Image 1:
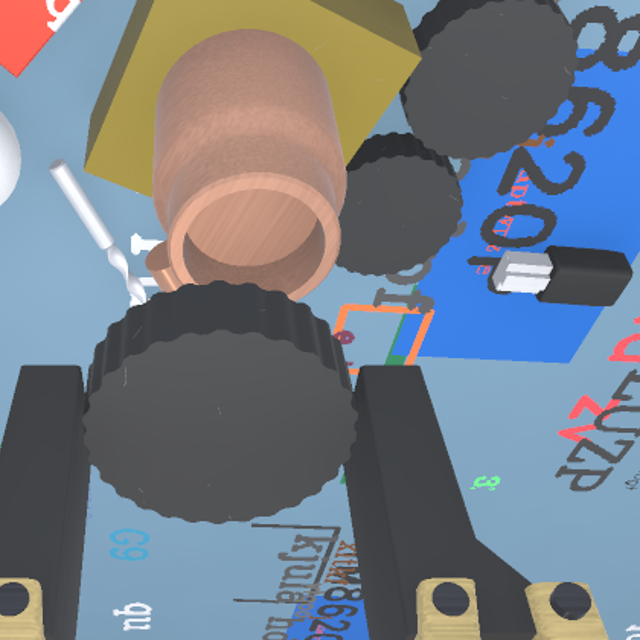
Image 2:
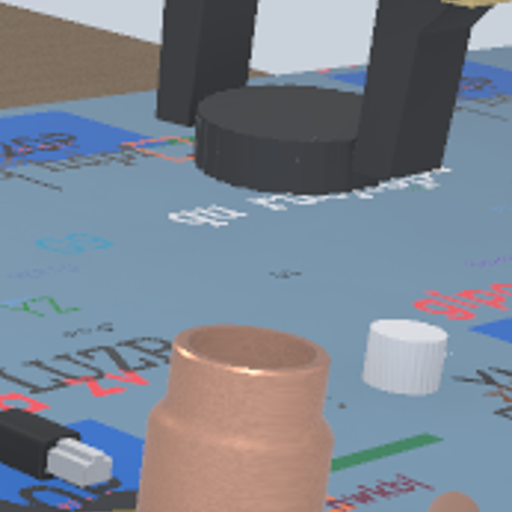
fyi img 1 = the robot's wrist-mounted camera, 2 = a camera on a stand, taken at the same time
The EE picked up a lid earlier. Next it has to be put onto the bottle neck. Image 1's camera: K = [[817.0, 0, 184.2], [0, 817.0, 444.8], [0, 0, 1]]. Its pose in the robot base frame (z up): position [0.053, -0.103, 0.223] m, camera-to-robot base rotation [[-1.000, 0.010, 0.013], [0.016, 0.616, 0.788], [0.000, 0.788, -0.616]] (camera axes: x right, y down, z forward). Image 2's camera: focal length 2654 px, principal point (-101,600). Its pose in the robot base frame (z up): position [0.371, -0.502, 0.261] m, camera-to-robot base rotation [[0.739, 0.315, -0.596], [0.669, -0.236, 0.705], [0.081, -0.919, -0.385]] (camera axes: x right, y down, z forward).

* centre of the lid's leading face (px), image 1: (217,388)
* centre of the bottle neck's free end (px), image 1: (253,250)
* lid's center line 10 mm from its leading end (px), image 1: (219,429)
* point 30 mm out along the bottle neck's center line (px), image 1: (261,349)
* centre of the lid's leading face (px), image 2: (292,164)
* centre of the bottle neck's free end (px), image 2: (252,347)
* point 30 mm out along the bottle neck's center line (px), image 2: (269,223)
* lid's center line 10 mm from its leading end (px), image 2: (296,121)
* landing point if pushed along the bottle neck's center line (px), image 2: (264,363)
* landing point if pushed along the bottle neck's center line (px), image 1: (211,220)
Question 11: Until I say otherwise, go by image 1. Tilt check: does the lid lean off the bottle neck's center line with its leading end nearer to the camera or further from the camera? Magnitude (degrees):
6 degrees further
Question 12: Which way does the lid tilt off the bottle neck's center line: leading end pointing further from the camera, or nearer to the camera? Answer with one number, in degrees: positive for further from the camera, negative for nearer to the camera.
6
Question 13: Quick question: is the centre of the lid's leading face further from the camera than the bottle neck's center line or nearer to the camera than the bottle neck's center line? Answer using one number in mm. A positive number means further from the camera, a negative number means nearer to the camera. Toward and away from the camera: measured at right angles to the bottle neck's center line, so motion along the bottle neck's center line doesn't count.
-8
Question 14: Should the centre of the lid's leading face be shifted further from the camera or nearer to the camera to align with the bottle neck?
further
